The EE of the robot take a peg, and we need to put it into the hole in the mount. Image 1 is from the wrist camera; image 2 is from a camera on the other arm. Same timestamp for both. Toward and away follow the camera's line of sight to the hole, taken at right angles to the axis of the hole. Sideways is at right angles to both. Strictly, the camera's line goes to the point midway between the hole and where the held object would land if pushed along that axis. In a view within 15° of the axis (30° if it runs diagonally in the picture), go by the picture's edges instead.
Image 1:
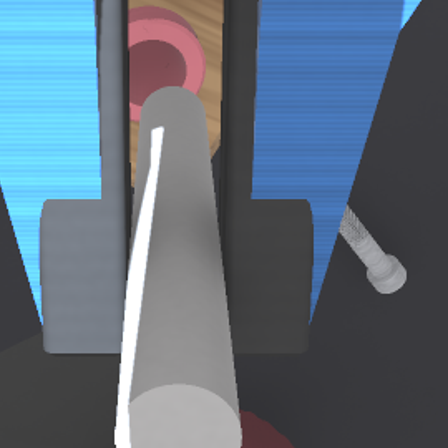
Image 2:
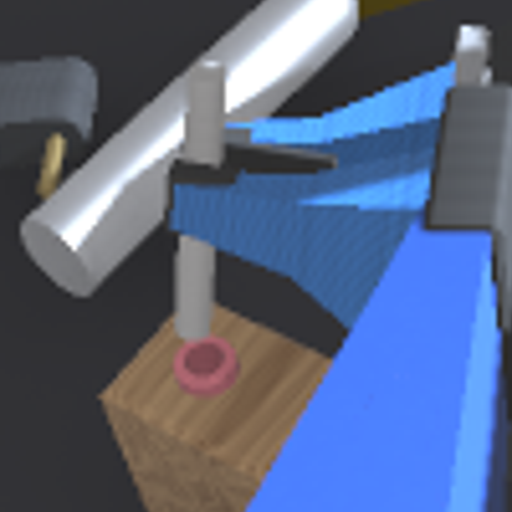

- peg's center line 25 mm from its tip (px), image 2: (198, 216)
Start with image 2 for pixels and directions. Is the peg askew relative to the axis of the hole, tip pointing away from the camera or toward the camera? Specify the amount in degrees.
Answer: 5 degrees toward
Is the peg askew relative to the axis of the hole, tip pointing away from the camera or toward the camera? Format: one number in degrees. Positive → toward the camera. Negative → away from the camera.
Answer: 5
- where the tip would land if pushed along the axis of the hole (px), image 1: (156, 73)
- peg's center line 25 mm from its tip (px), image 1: (174, 218)
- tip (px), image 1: (172, 118)
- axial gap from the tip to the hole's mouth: 9.5 mm
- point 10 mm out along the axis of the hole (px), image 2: (193, 324)
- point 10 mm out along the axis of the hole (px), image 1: (167, 120)
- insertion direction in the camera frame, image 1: [-0.18, -0.57, 0.80]
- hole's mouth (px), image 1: (150, 73)
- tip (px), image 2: (192, 328)
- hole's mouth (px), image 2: (204, 359)
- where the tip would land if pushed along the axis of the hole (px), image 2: (203, 362)
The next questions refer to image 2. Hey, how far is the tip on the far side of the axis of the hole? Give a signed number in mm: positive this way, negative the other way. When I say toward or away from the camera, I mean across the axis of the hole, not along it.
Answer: -0.6
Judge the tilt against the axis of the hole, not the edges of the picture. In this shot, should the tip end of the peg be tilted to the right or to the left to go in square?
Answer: It should be tilted to the right.
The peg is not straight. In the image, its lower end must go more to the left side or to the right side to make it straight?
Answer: right
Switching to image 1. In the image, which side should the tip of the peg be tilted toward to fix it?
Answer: Left
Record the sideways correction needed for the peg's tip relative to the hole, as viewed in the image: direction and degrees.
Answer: Left, 6°
